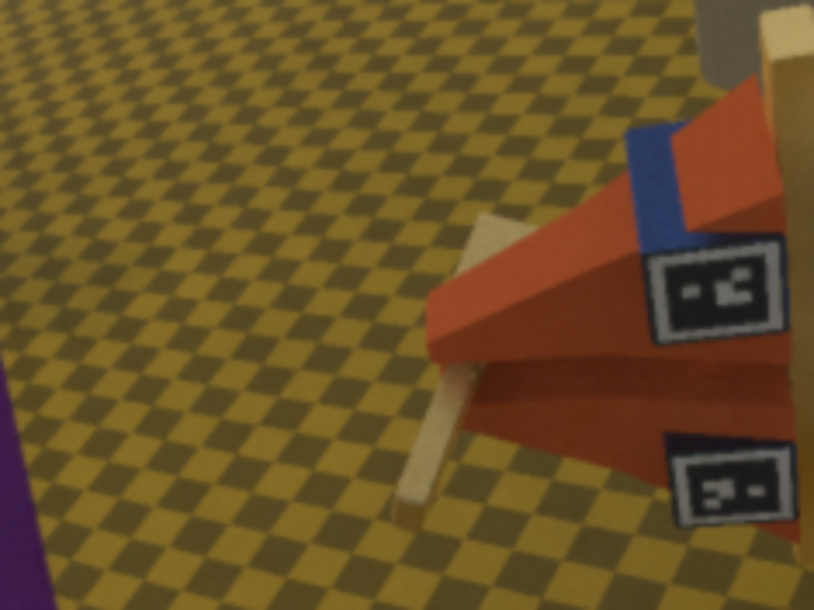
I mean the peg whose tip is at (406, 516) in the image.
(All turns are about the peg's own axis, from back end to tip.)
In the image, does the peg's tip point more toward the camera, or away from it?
Toward

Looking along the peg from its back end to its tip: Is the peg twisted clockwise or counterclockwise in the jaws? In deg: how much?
Counterclockwise, 17 degrees
